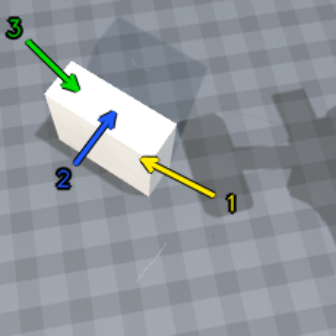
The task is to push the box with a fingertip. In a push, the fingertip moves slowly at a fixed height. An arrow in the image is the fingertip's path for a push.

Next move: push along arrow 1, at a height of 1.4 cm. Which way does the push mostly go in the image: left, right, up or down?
left

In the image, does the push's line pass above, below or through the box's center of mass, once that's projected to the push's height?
Through it

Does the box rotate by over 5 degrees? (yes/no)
no
